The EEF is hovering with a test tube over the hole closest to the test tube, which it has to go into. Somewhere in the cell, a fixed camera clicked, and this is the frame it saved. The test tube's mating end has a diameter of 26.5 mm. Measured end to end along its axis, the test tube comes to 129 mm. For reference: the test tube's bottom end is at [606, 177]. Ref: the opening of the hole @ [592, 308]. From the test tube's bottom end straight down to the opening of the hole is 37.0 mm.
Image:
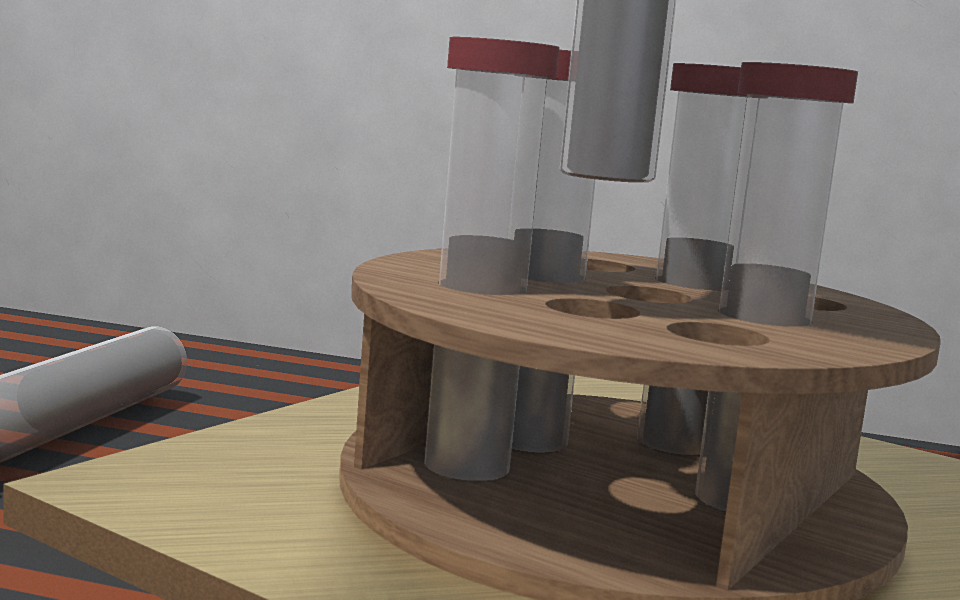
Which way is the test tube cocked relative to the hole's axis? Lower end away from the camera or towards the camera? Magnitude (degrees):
0°
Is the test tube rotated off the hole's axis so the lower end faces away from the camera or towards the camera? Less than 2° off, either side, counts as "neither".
neither
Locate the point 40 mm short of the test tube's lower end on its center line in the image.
[623, 28]
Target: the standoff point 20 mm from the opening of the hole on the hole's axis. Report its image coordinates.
[600, 238]
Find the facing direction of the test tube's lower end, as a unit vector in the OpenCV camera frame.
[-0.09, 0.98, 0.19]
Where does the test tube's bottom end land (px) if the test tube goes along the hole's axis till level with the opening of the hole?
[592, 308]
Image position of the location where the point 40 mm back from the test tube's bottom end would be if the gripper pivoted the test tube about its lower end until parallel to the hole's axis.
[623, 28]
